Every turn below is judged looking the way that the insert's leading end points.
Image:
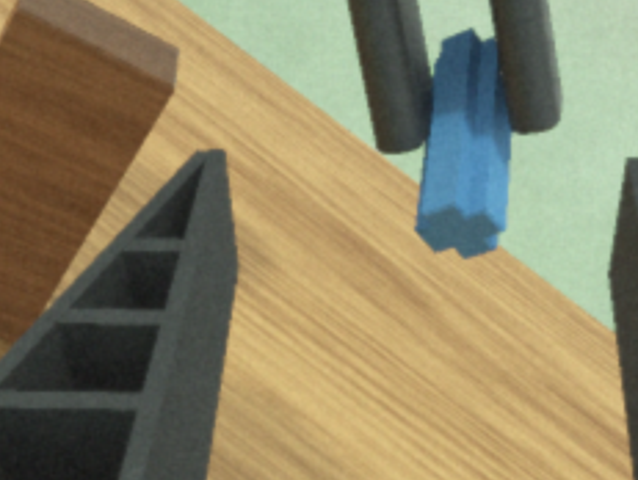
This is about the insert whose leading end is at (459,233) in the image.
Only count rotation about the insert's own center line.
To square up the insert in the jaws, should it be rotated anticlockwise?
yes
